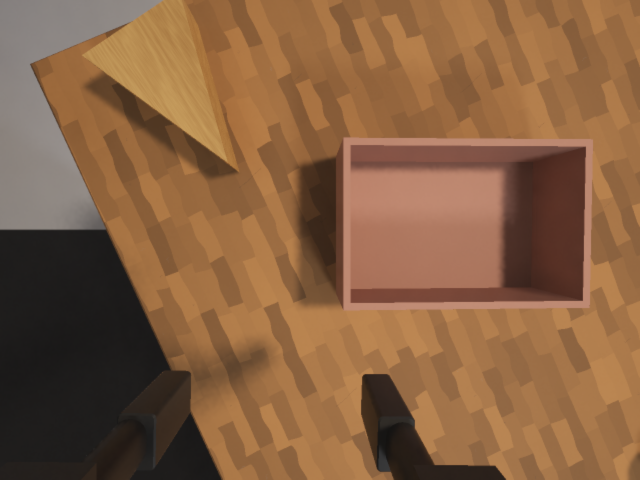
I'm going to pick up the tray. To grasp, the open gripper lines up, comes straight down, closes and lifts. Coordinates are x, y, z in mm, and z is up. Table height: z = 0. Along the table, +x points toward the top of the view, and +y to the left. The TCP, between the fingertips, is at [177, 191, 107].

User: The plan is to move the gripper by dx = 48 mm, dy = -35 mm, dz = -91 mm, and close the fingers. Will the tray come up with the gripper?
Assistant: Yes
